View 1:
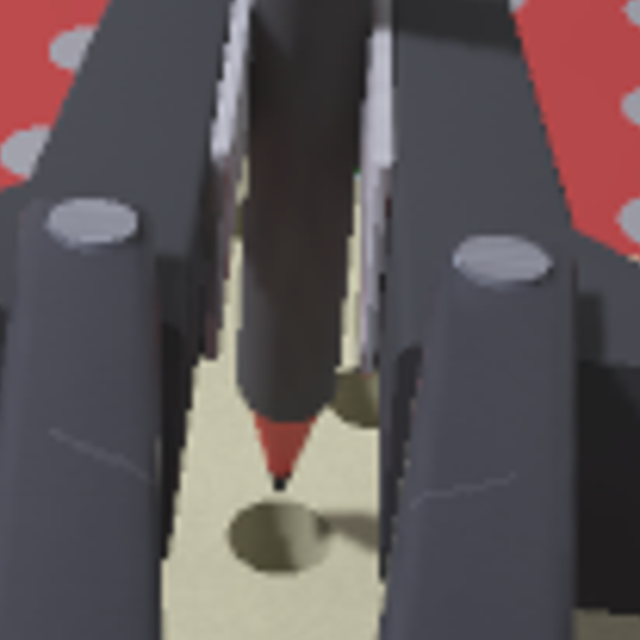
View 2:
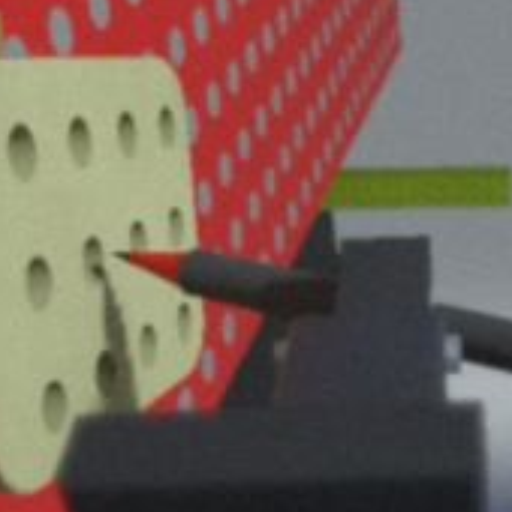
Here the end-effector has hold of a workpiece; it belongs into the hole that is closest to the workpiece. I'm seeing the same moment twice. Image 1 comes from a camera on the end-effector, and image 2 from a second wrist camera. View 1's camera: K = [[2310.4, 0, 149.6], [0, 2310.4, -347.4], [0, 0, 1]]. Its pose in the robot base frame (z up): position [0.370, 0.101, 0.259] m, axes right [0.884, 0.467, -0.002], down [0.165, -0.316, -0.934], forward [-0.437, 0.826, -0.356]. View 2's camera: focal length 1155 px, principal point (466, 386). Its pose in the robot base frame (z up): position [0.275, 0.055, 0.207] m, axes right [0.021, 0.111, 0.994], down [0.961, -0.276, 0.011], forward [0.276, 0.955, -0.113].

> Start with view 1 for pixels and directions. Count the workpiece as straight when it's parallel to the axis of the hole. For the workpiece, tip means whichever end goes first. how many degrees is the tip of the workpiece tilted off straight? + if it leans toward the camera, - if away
-18°
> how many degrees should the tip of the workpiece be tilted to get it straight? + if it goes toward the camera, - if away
+18°
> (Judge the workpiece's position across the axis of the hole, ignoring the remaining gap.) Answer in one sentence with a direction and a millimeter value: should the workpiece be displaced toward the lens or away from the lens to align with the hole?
It should be displaced 2 mm toward the lens.
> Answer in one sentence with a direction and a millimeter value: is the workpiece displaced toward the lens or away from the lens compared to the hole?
It is displaced 2 mm away from the lens.
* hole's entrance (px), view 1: (279, 536)
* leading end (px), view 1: (279, 489)
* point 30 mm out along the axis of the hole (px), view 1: (286, 232)
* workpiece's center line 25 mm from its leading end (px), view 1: (291, 311)
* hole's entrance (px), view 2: (93, 261)
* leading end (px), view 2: (113, 253)
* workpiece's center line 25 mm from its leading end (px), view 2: (237, 282)
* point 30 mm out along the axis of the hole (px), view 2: (264, 261)
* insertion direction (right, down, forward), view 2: [-0.99, -0.01, 0.11]
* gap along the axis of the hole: 3 mm
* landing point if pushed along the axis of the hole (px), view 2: (97, 253)
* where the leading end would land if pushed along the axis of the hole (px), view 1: (278, 516)
